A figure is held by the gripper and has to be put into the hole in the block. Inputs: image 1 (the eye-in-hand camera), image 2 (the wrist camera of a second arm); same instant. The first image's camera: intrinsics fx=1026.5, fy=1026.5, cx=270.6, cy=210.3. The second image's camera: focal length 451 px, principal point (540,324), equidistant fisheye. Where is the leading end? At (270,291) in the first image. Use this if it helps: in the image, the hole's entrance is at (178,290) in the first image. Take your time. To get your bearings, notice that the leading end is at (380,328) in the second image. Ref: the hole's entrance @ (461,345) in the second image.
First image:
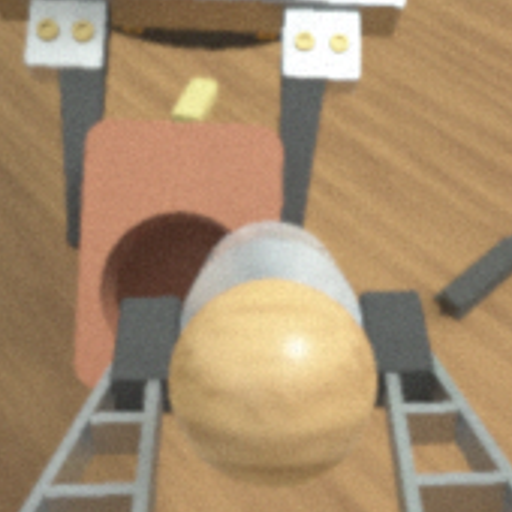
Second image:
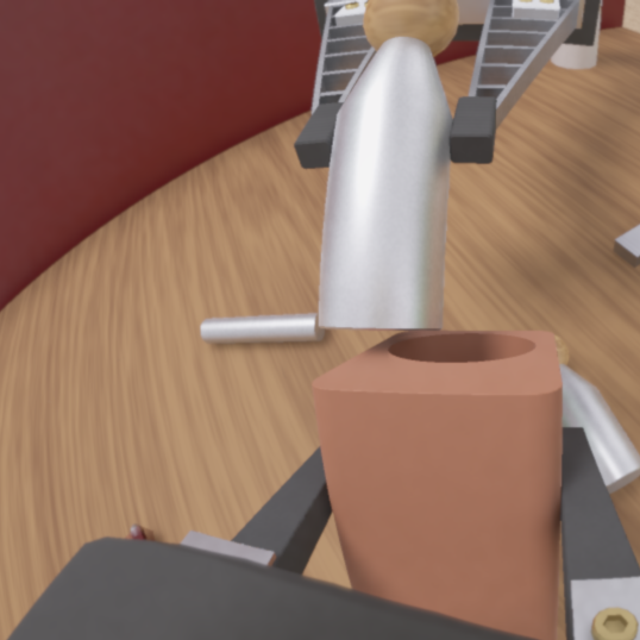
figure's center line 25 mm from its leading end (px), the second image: (385,217)
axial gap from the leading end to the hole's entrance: 4 mm

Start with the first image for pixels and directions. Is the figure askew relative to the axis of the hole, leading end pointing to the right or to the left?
right

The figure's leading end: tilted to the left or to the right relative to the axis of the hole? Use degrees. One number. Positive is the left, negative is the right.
-1.7
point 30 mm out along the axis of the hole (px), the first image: (169,289)
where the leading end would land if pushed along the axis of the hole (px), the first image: (269,291)
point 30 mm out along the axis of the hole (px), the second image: (460,205)

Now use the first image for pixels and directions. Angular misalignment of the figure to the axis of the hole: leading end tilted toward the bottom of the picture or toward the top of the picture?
up
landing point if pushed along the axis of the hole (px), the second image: (381,345)
